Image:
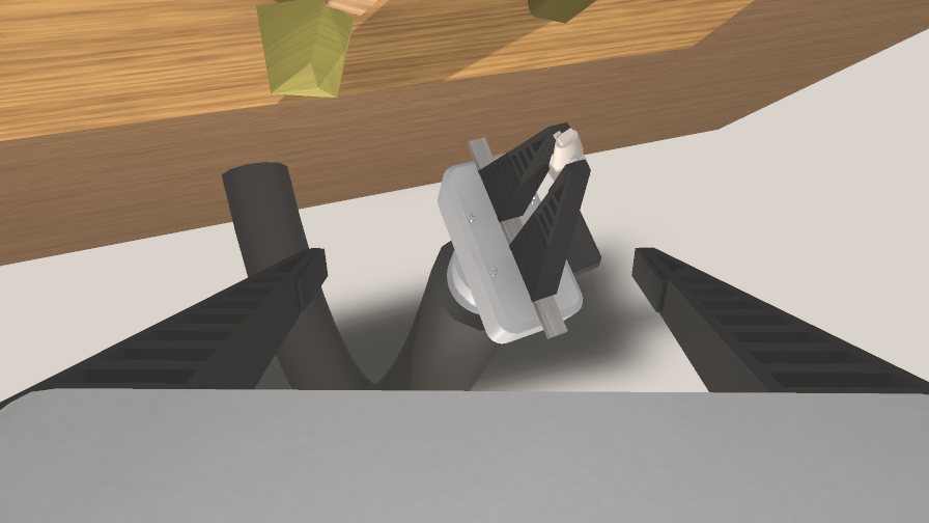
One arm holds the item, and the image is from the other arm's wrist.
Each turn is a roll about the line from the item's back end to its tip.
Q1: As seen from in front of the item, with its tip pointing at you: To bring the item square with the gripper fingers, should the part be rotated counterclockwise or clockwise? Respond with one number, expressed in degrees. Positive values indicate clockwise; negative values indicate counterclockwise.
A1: 10
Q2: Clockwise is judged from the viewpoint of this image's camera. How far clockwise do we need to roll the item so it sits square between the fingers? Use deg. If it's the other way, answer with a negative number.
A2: 10
